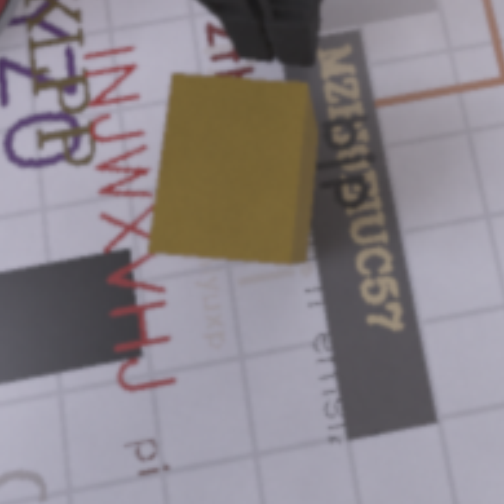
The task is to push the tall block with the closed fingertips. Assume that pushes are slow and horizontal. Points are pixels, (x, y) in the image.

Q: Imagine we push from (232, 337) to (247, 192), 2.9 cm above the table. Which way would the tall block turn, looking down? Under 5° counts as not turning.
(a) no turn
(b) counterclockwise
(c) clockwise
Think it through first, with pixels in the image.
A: In the image, it goes mostly up.
The center of mass is at (249, 181).
The push's line passes through the center of mass.
Pushing up, through the center of mass, slides it with almost no turn.
Answer: a
